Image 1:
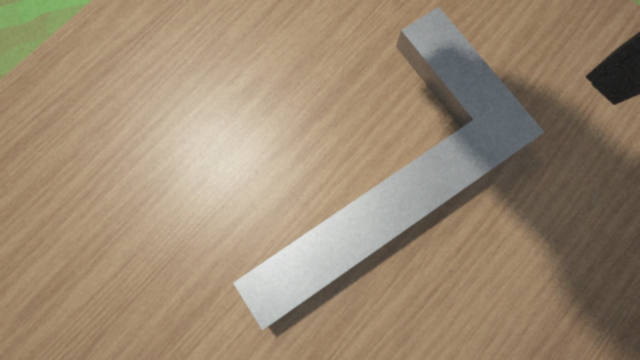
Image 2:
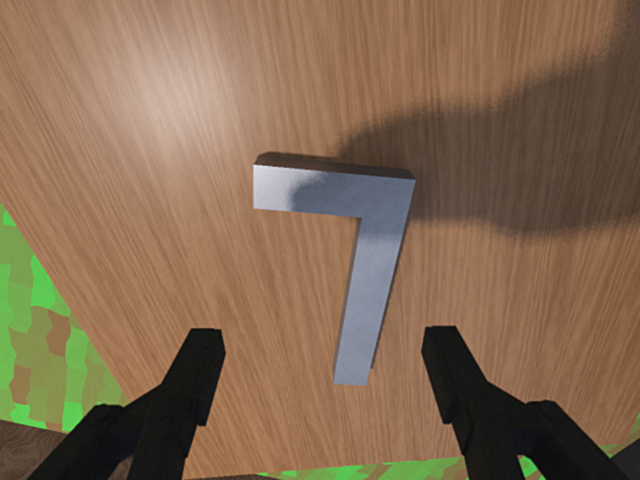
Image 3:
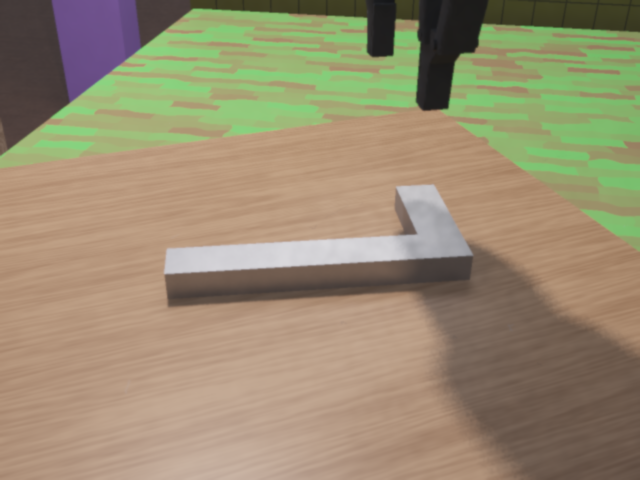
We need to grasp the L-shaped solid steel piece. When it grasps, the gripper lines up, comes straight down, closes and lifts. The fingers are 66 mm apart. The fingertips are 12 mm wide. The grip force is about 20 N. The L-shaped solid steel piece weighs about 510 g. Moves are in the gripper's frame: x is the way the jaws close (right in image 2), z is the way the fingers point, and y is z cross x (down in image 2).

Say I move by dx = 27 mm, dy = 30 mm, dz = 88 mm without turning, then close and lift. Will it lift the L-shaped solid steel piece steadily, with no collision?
Yes.
